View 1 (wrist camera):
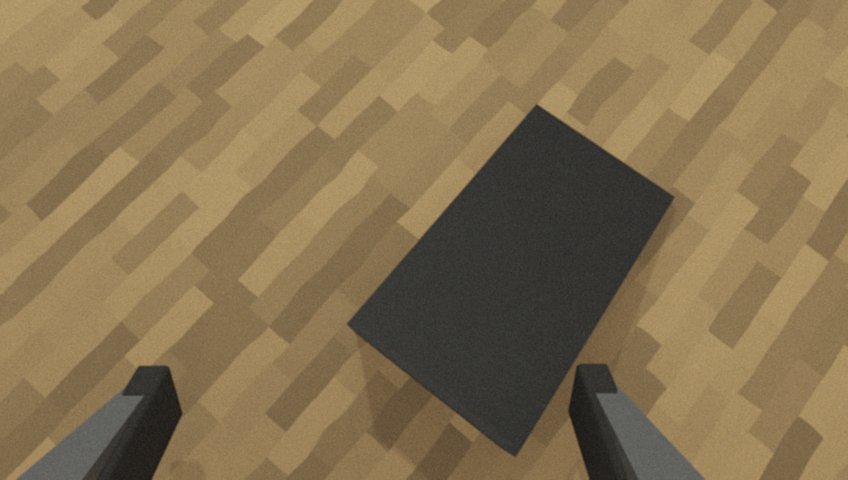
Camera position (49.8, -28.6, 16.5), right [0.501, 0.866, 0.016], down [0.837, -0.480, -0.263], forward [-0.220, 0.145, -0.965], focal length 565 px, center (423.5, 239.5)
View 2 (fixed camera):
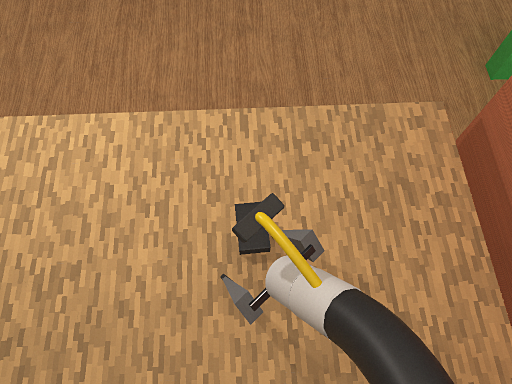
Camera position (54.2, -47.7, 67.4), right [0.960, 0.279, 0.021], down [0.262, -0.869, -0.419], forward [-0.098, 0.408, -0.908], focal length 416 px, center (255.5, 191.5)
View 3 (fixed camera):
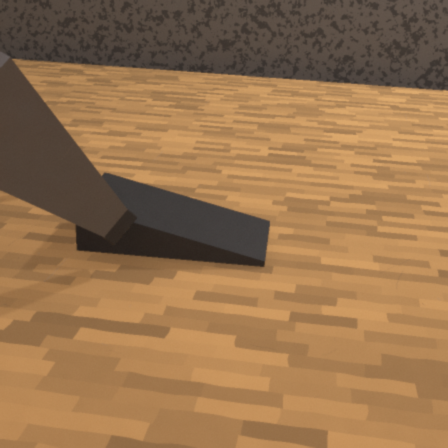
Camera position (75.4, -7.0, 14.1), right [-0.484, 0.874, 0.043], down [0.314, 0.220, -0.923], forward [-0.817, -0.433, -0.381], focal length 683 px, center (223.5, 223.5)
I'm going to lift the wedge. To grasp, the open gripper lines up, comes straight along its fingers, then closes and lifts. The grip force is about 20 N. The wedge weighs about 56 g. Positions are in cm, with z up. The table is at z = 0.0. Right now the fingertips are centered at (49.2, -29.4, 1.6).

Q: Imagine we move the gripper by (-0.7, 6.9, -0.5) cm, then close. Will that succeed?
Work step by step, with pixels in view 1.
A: Open fingertips: (401, 241) and (753, 240)
Their height above the table: 1.1 cm
Way in: a finger hits the wedge at (371, 319).
Answer: No

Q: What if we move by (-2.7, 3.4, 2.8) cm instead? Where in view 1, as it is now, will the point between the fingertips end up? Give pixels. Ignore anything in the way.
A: (441, 202)

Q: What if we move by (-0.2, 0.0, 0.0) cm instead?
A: (369, 381)
